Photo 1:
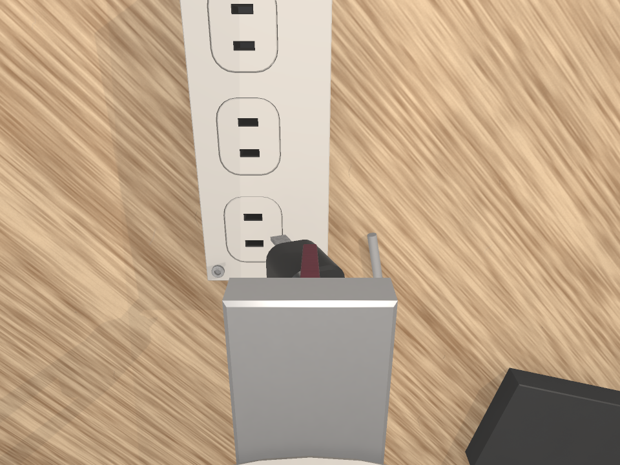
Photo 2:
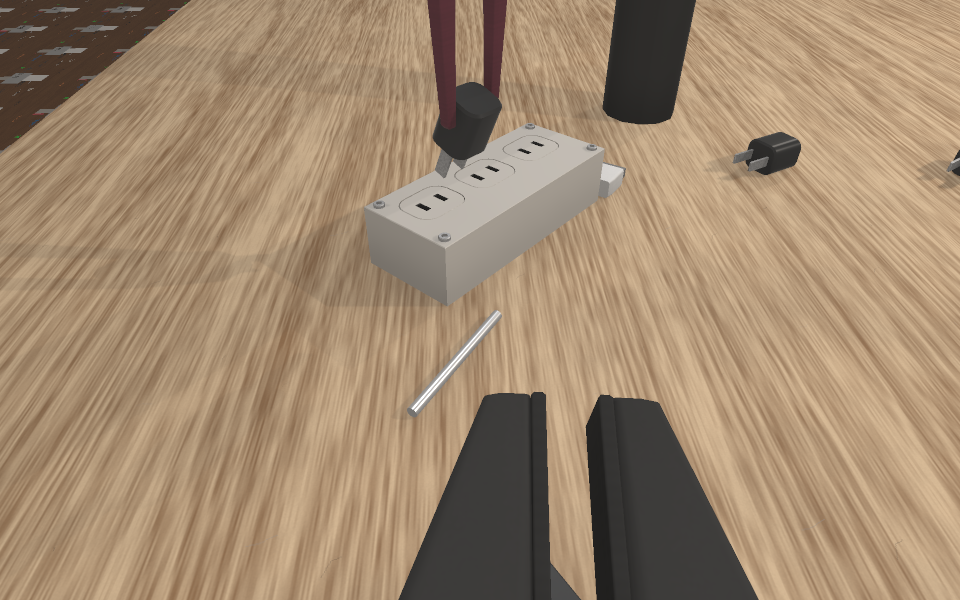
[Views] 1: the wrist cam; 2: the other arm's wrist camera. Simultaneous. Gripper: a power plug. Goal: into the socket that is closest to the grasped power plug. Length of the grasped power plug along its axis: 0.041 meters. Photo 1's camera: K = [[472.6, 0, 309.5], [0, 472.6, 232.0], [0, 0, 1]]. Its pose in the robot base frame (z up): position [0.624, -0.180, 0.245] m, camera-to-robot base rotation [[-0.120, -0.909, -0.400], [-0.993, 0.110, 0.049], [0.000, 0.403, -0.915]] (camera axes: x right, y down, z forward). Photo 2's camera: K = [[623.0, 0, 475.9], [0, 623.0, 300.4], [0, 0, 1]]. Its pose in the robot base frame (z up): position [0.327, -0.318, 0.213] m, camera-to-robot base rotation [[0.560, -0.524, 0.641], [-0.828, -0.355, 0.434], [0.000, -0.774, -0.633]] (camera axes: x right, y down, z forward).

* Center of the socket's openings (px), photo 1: (253, 230)
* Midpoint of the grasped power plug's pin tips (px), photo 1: (278, 251)
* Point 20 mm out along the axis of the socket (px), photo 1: (248, 250)
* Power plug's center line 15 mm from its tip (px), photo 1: (290, 266)
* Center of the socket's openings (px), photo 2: (432, 202)
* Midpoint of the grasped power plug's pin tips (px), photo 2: (449, 169)
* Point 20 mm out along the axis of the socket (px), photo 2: (430, 166)
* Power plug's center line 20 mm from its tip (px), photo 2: (461, 137)
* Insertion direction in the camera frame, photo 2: [0.00, 0.77, 0.63]
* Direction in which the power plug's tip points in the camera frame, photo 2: [-0.30, 0.58, 0.76]
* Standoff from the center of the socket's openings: 22.2 mm
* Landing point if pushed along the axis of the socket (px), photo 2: (450, 210)
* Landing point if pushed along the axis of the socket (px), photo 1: (281, 229)
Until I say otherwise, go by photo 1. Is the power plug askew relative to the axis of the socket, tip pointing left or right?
Left
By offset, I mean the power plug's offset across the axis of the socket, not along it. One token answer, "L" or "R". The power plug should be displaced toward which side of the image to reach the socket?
L
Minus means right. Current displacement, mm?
-11.9 mm
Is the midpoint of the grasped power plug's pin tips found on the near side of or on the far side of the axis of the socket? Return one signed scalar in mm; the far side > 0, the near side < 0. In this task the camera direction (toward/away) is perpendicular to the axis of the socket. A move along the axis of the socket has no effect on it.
-3.1
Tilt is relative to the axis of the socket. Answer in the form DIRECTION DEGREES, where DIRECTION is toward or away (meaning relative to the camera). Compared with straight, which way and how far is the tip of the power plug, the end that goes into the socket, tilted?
away 7
